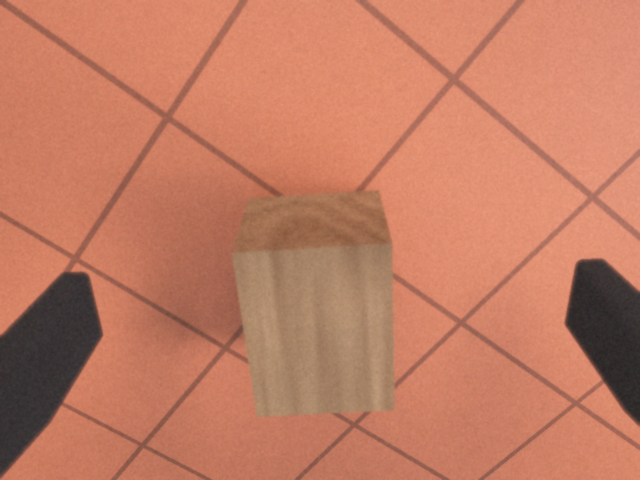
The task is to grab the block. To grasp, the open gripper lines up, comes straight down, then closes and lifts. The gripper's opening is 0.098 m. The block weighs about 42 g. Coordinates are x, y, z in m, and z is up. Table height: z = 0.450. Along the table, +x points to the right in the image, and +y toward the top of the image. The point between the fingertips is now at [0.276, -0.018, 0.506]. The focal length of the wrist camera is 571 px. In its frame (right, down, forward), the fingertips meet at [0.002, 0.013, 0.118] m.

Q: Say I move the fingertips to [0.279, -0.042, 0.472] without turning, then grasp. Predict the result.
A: It's held firmly, and lifts cleanly.

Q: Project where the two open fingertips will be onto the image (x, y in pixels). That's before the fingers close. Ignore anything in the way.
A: [163, 314] and [512, 305]

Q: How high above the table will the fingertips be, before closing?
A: 0.022 m

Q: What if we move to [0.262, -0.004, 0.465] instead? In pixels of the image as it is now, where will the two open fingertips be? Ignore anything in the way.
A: [88, 177] and [461, 166]

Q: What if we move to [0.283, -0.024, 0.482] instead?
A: [162, 276] and [553, 266]
